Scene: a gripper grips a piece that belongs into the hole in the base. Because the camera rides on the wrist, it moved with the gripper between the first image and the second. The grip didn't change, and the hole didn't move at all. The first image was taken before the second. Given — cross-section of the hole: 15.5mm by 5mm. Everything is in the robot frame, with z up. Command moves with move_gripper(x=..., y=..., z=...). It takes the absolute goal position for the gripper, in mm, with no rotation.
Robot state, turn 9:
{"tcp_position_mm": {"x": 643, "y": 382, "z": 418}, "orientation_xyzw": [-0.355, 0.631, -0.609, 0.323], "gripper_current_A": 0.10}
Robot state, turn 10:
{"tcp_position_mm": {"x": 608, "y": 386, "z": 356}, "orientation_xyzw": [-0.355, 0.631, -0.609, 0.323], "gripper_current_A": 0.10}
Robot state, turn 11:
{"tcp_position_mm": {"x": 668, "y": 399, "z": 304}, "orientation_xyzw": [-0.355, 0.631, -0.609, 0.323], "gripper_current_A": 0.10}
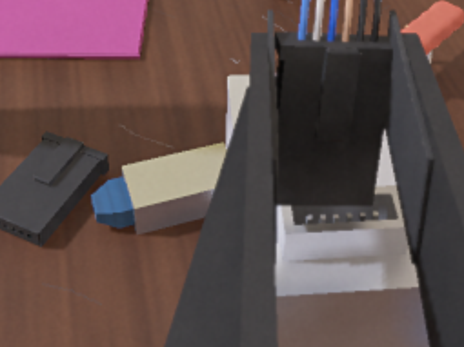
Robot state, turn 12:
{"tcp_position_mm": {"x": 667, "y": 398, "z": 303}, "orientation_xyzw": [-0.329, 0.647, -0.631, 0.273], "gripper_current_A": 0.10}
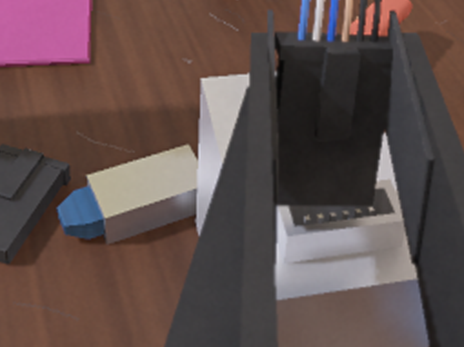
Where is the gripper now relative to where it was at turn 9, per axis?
{"x": 24, "y": 16, "z": -115}
